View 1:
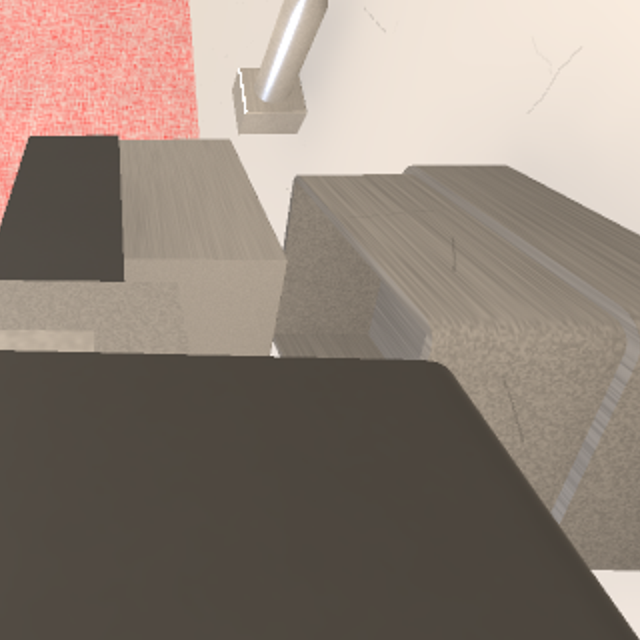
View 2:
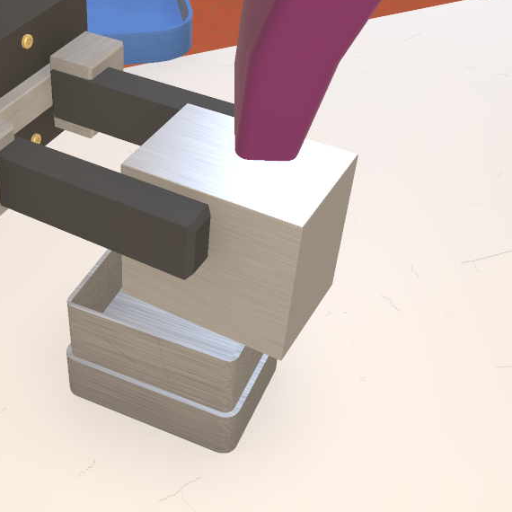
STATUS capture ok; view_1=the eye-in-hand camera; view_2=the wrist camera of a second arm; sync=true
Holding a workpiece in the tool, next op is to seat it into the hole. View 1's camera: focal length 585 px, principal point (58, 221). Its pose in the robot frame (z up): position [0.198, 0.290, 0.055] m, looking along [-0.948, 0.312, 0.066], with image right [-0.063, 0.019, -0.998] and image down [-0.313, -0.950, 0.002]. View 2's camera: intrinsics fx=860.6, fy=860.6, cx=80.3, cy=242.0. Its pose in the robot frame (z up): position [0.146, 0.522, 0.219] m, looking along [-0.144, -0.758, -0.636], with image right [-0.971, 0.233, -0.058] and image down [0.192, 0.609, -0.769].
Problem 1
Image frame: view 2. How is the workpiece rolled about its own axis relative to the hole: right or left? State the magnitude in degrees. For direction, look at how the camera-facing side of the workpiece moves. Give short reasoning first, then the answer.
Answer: Across its leading end, its midline runs from (153, 259) to (307, 321)
Matched to the hole, that would run from (149, 263) to (310, 316)
So it's rolled about 5° left
So: Left, 5 degrees

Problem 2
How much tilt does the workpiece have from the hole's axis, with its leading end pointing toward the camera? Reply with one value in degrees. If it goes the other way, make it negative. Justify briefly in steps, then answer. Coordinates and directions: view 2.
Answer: Leading end at (227, 288)
50 mm back along its center line: (238, 166)
If it were straight, that would be at (235, 165)
The difference has a component of 0.5 px toward the camera
At about 1.91 px/mm, that's 0.5 / 1.91 = 0.3 mm
Its back end leans asin(0.3 / 50) = 0° that way
So: 0

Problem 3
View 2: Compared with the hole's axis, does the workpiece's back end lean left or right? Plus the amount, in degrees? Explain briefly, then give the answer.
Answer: Leading end at (227, 288)
50 mm back along its center line: (238, 166)
If it were straight, that would be at (235, 165)
The difference has a component of 3.2 px right
At about 3.41 px/mm, that's 3.2 / 3.41 = 0.9 mm
Its back end leans asin(0.9 / 50) = 1° that way, so its leading end points left
So: Right, 1 degree

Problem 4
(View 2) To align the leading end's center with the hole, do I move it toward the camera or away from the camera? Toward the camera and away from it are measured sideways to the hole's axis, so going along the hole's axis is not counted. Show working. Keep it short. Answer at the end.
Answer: View 2: leading end at (227, 288), hole at (174, 289)
View 1: leading end at (243, 264), hole at (326, 333)
Let g be the gap along the axis, d the offset away from view 2's camera, and s the offset to the right in view 2
s ≈ 17.9 mm
In view 2 it looks 0.6 mm out along the axis: 0.73 g + 0.68 d - 0.03 s = 0.6
In view 1 it looks -15.9 mm across the axis (down is positive): 0.97 d - 0.23 s = -15.9
Solving: g = 12.9 mm, d = -12.1 mm
So: Away
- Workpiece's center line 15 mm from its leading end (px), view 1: (179, 263)
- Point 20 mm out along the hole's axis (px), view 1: (227, 332)
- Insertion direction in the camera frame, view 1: [1.00, 0.00, -0.07]
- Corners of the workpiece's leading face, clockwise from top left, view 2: (181, 228), (332, 284), (281, 361), (122, 292)
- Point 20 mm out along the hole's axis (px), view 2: (175, 246)
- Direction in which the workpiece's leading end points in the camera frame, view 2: [0.04, 0.76, 0.64]
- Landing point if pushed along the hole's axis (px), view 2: (225, 315)
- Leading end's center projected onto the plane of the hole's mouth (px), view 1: (297, 264)
